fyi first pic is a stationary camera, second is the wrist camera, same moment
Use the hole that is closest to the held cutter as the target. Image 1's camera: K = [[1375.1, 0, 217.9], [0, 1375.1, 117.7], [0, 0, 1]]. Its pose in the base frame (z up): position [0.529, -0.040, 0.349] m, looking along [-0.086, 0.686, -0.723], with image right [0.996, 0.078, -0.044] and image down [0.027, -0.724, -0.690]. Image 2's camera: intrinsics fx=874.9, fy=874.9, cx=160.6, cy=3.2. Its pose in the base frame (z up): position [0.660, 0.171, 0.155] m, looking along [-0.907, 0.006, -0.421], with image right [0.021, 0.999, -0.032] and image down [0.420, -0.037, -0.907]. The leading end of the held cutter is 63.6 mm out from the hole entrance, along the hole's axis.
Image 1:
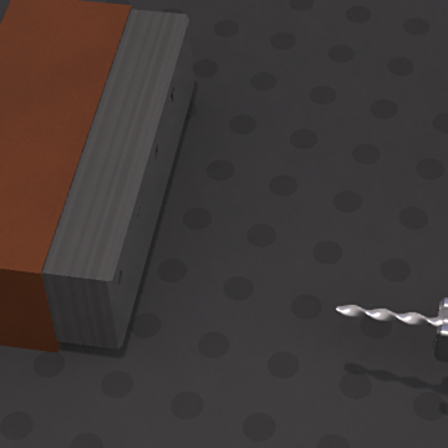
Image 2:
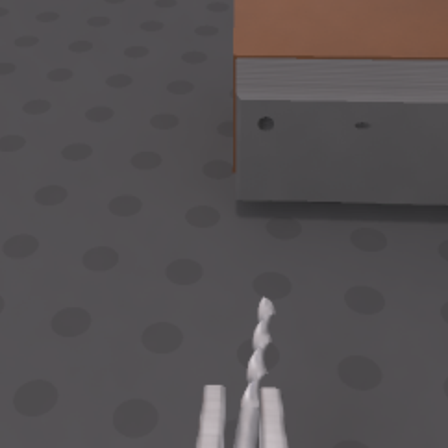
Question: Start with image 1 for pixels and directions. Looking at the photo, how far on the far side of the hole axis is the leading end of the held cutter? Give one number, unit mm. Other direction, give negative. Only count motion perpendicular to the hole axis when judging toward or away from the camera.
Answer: -0.2

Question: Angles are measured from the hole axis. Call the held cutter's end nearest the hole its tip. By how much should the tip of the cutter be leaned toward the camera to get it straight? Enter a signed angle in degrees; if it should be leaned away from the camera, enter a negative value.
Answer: 12°

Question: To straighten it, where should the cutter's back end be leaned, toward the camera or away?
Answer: It should be leaned away from the camera.

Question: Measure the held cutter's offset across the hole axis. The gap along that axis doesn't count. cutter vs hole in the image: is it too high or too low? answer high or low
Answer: low
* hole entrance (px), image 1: x=120, y=277
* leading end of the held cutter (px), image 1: x=338, y=308
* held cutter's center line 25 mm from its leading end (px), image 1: x=425, y=320
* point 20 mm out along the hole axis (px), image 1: x=187, y=286
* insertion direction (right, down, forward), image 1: [-0.98, -0.10, 0.16]
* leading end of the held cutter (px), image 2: x=268, y=304
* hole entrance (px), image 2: x=265, y=124
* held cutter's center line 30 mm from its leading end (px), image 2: x=250, y=412
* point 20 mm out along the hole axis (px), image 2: x=268, y=169
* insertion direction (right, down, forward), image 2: [0.08, -0.42, 0.90]
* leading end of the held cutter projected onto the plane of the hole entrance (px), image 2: x=261, y=125
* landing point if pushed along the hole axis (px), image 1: x=119, y=281
